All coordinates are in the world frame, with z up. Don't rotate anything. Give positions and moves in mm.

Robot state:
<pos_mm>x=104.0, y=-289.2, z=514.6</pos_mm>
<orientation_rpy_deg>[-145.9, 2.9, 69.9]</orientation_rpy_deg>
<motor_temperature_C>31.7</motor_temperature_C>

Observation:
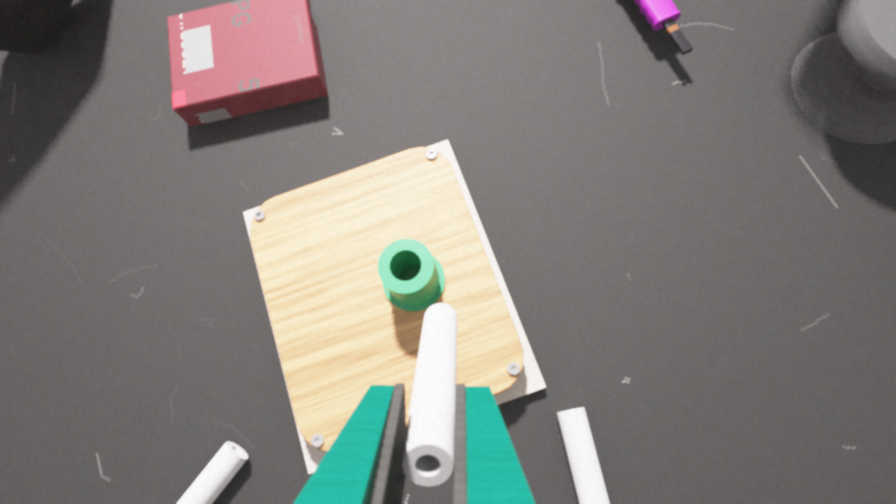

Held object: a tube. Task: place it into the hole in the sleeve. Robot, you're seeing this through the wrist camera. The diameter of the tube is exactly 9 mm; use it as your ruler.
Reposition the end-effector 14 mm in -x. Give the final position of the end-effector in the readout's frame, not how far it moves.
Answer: x=90.0, y=-289.2, z=514.6
